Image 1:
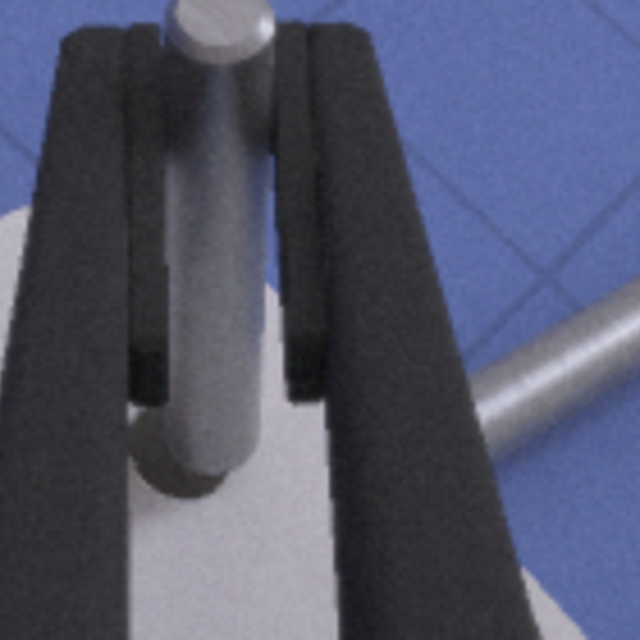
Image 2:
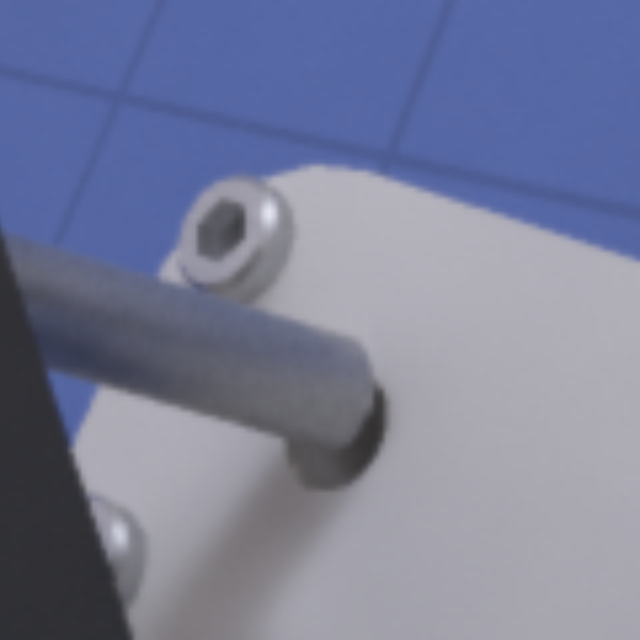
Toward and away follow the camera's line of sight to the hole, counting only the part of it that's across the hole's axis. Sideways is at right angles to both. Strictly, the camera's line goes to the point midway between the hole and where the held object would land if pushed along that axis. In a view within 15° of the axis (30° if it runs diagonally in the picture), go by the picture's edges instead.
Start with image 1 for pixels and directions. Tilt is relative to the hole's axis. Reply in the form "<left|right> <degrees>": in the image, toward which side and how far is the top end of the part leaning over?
left 17
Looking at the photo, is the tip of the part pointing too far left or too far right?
It's pointing too far right.
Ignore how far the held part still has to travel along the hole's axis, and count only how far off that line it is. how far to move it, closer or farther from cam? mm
closer, 1.2 mm
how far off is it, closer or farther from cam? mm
farther, 1.2 mm
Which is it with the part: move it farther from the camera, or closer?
Move it closer to the camera, 1.2 mm.
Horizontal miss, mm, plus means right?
1.2 mm
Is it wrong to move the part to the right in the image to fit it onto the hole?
Yes
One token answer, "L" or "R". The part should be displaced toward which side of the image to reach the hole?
L
